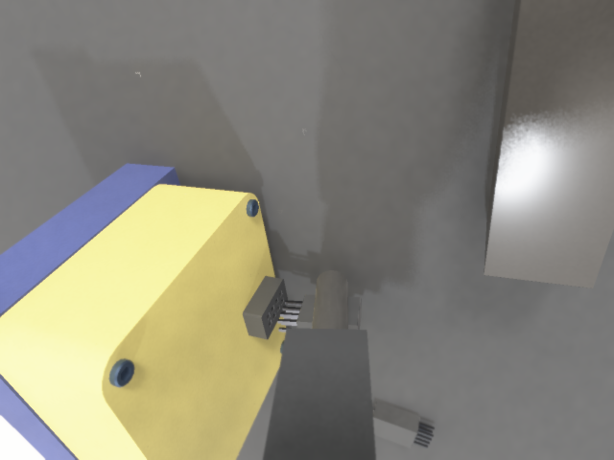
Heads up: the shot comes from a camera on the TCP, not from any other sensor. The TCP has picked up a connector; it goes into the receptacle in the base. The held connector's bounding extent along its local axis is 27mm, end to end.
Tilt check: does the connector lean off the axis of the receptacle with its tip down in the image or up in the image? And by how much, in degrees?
down, 8 degrees
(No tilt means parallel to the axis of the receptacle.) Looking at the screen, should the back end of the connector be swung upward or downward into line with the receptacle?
downward
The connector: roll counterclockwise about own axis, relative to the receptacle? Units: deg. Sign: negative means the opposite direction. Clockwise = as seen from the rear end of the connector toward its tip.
-10
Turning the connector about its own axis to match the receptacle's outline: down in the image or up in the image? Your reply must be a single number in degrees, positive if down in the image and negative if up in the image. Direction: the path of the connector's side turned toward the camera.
+10
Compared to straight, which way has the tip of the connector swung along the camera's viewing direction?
Toward the camera
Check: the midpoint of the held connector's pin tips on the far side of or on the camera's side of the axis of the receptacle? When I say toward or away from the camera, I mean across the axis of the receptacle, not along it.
far side
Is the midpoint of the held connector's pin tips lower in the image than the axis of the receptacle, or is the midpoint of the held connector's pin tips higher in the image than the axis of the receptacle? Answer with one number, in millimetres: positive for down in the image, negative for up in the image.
+1.8
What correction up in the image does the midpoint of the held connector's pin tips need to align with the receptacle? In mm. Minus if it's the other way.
+1.8
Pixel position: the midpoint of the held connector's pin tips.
[282, 315]
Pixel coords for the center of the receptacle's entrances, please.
[275, 308]
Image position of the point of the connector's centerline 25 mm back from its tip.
[354, 320]
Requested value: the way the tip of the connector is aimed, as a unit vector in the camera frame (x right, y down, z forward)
[-0.98, -0.02, 0.19]
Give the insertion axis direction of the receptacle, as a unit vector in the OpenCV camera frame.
[-0.93, -0.12, 0.34]
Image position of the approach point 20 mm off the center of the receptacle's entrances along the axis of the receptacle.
[331, 319]
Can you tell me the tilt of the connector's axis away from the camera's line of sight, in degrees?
76 degrees
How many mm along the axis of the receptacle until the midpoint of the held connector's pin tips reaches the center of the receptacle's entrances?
1.2 mm
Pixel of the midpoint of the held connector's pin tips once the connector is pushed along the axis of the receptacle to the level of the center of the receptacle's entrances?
[279, 314]
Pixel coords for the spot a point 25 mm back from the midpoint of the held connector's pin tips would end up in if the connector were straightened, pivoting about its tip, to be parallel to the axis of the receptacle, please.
[352, 329]
